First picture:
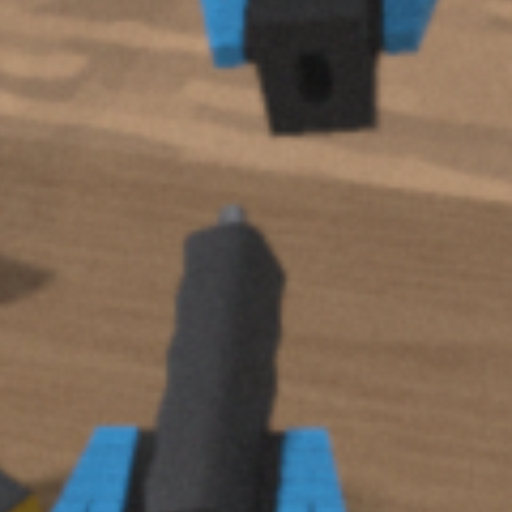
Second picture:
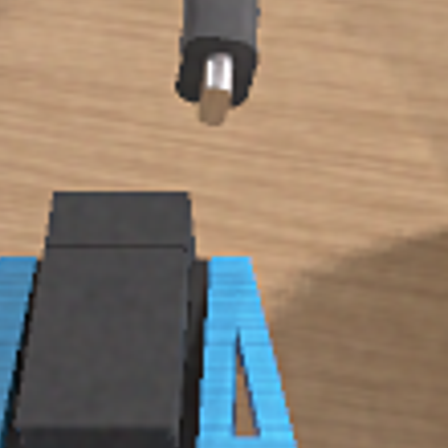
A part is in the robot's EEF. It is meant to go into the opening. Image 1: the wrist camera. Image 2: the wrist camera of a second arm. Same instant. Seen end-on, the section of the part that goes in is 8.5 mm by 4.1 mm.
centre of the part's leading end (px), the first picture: (240, 226)
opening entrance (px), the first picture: (314, 79)
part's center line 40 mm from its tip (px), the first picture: (211, 466)
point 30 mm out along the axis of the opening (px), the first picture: (303, 220)
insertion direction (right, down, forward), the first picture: [0.00, -0.77, 0.64]
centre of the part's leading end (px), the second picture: (214, 107)
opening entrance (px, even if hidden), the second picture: (130, 243)
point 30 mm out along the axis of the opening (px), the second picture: (148, 77)
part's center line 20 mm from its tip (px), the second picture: (220, 13)
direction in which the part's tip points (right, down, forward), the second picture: [0.00, 0.78, -0.63]
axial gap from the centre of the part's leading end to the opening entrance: 27.1 mm
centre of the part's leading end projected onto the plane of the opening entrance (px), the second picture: (205, 257)
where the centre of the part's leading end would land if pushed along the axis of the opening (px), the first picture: (255, 100)
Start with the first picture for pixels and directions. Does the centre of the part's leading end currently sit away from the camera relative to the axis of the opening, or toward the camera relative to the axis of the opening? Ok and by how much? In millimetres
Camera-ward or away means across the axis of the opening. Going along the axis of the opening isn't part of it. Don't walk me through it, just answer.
away, 5.3 mm
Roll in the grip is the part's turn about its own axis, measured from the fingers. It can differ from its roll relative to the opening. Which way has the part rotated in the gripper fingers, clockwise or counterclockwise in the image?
Counterclockwise
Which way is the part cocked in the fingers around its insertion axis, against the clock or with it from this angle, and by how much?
Against the clock, 19.3°
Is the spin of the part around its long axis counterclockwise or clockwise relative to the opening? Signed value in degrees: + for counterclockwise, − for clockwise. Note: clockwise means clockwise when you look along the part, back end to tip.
13.3
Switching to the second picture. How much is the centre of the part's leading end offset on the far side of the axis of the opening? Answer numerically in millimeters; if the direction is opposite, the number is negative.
1.8
